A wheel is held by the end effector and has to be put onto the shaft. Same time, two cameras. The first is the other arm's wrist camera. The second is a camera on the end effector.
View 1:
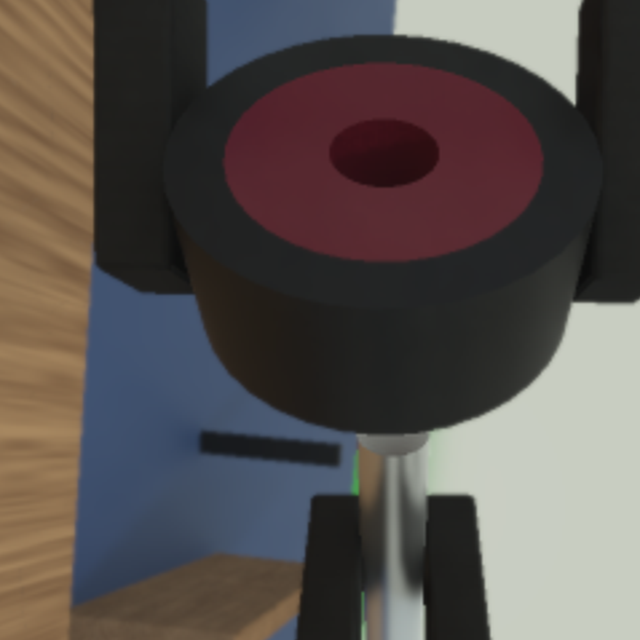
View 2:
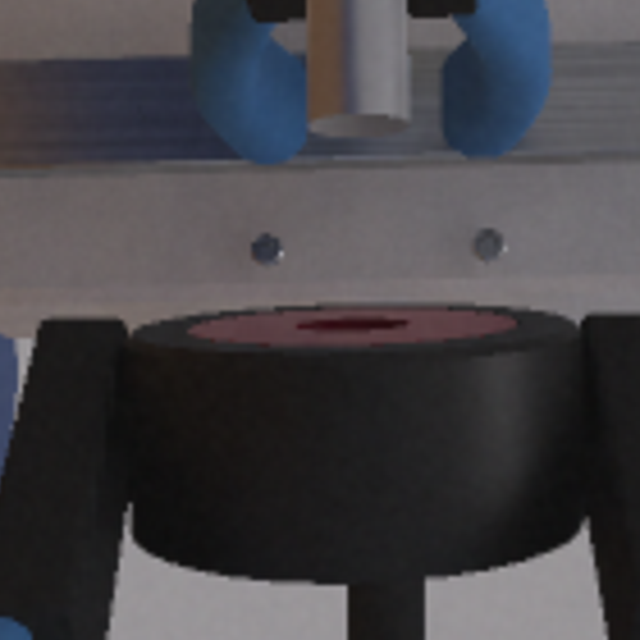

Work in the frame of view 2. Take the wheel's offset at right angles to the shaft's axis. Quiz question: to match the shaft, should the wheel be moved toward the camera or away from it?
Away from it

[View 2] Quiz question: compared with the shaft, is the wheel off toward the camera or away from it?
Toward it

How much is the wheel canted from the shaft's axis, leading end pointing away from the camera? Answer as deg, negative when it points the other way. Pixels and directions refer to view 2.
-11.8

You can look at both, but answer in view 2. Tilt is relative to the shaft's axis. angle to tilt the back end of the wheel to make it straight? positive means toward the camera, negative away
+11.8°
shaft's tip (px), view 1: (393, 431)
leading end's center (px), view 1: (386, 293)
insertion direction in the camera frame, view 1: [-0.02, 0.69, 0.72]
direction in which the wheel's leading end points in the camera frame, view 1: [-0.02, 0.53, 0.85]
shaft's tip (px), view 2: (358, 126)
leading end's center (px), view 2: (352, 324)
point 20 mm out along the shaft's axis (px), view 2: (361, 333)
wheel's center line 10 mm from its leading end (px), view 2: (355, 430)
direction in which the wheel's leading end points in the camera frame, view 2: [-0.02, -1.00, -0.10]
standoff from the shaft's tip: 19.3 mm
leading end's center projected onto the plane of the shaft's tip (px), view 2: (349, 121)
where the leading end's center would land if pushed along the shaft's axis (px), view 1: (387, 420)
